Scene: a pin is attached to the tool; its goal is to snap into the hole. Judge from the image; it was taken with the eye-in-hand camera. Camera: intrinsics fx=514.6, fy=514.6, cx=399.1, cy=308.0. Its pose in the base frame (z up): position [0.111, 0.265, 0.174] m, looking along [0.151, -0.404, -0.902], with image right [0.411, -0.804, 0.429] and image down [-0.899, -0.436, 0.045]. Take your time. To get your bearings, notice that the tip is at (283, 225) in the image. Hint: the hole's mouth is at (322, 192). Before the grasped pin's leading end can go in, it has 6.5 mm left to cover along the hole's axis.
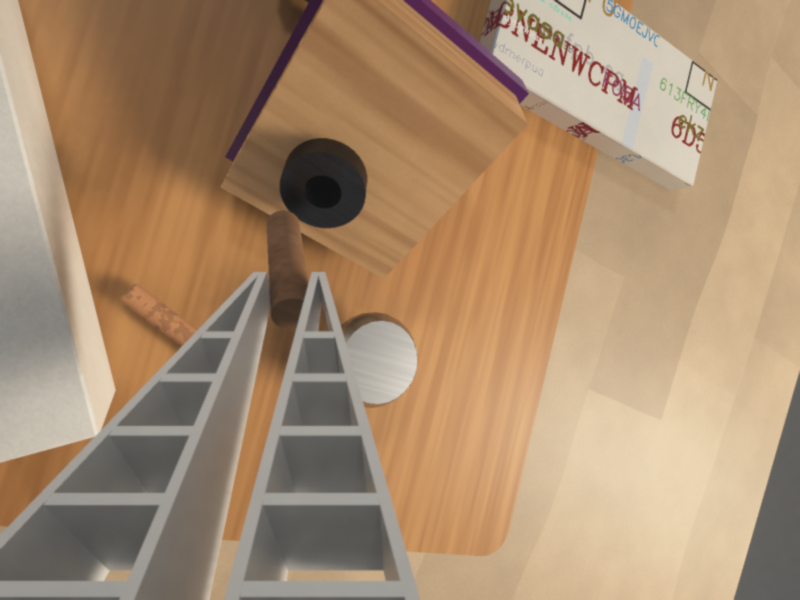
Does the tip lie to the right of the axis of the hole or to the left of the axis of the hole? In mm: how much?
Left, 8 mm
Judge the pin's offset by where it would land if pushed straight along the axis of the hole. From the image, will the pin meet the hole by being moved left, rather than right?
No
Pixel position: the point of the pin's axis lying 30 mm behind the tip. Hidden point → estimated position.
(289, 292)
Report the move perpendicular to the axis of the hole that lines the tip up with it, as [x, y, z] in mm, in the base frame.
[7.9, -4.9, 8.2]
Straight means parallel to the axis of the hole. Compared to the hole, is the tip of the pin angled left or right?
Left.
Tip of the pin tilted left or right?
Left
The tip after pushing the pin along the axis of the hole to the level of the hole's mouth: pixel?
(286, 212)
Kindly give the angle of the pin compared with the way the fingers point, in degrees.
13°
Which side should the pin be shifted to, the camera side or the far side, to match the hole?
The camera side, 9 mm.
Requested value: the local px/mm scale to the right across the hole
3.7
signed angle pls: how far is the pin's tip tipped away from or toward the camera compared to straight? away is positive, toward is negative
+6°
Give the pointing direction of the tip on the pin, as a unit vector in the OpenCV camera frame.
[-0.22, -0.63, 0.74]
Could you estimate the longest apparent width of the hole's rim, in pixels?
38 px
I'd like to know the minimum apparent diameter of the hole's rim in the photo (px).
32 px
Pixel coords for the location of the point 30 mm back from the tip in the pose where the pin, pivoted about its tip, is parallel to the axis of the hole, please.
(261, 298)
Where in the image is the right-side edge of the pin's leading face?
(299, 227)
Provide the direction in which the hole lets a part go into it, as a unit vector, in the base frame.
[0.72, 0.00, -0.69]
